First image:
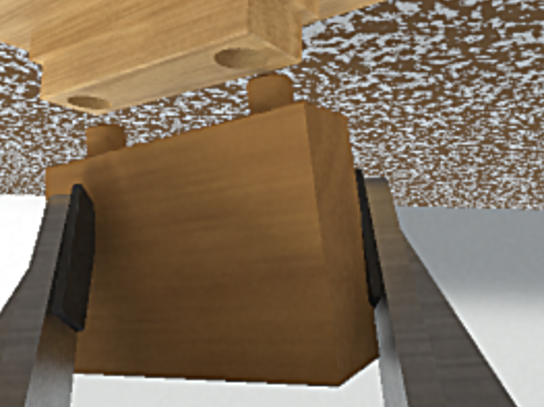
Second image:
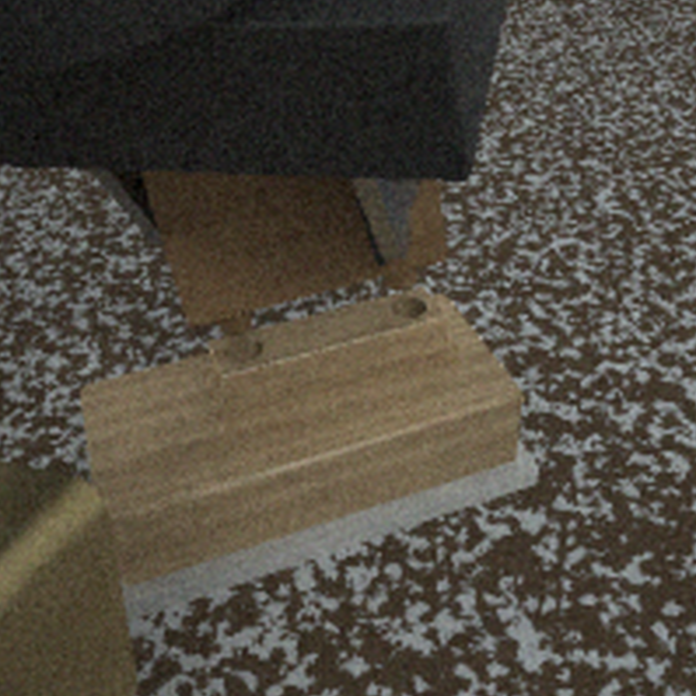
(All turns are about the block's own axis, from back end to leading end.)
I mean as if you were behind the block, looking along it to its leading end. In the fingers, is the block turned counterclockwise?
yes

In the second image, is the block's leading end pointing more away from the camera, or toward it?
away
